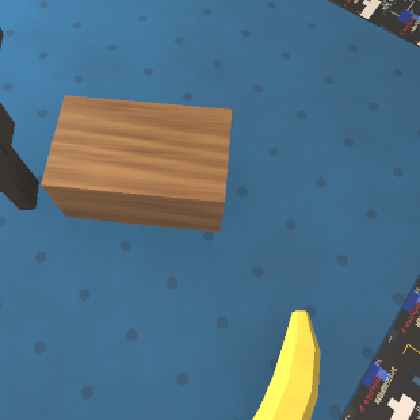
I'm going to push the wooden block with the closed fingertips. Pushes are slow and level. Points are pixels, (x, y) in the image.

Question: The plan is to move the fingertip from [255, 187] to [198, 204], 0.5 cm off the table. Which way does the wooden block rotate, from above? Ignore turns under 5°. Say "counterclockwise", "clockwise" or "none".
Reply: clockwise
